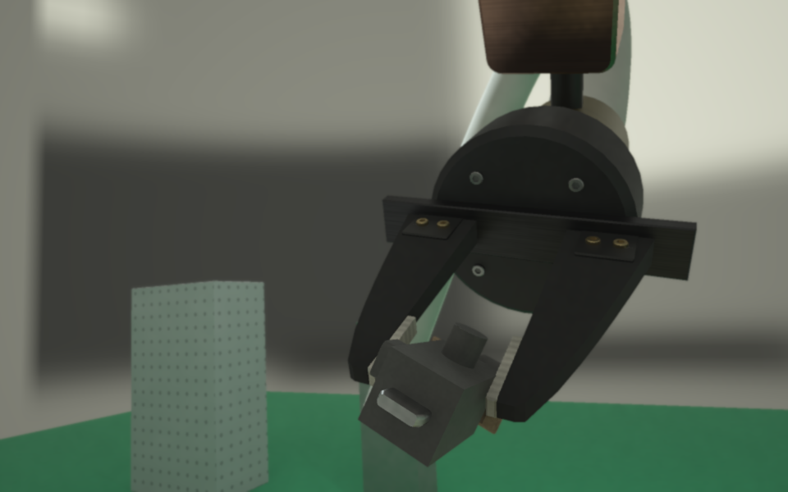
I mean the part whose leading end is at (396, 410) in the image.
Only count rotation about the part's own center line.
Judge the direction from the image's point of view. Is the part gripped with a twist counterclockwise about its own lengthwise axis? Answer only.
no
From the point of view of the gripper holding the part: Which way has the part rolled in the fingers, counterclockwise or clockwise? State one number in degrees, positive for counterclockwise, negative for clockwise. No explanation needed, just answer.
17
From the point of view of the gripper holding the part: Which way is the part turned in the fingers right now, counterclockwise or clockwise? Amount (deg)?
counterclockwise, 17°
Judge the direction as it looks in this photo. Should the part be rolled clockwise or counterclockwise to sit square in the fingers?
counterclockwise
